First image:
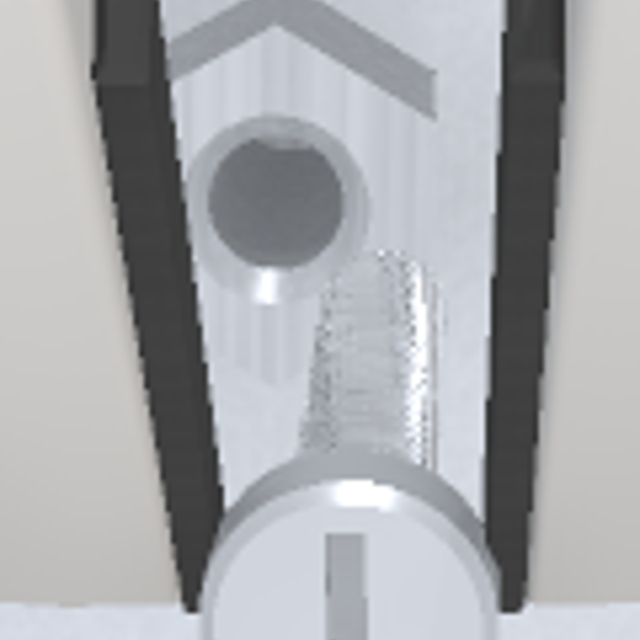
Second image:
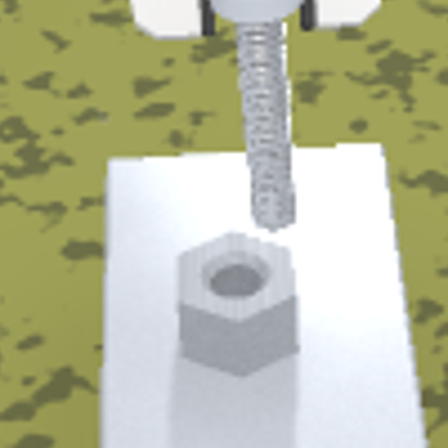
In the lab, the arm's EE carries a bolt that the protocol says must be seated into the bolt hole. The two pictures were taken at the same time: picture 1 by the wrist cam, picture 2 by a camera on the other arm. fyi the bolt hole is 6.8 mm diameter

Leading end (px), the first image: (383, 309)
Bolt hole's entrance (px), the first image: (275, 210)
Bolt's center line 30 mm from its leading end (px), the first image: (357, 539)
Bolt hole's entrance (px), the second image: (235, 274)
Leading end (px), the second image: (274, 218)
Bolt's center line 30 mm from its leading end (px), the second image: (259, 30)
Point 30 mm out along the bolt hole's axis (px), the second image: (224, 95)
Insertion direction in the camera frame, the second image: [0.05, 0.78, 0.62]
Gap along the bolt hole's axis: 10.8 mm
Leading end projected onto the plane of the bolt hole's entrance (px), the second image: (277, 280)
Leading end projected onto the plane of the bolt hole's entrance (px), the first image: (384, 244)
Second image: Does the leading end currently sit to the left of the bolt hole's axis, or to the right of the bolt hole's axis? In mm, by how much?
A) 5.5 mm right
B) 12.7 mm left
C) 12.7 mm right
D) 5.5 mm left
A
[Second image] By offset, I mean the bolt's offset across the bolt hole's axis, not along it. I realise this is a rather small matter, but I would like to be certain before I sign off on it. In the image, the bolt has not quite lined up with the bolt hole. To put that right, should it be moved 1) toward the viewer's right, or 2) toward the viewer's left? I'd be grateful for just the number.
2
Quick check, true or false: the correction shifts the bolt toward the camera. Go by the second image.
False
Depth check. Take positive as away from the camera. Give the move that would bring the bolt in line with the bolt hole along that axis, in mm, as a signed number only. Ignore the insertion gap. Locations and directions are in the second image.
+1.5
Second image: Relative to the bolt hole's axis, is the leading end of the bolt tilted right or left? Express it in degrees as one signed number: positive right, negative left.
1
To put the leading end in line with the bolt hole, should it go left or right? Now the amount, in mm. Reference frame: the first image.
Left, 5.6 mm
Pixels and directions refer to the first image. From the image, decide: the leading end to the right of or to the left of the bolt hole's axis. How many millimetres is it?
Right, 5.6 mm
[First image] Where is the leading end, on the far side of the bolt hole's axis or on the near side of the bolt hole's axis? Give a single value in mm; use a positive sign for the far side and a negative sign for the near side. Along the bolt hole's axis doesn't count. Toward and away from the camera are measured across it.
1.3
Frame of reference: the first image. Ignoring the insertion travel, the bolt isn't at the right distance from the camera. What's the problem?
It's too far from the camera.
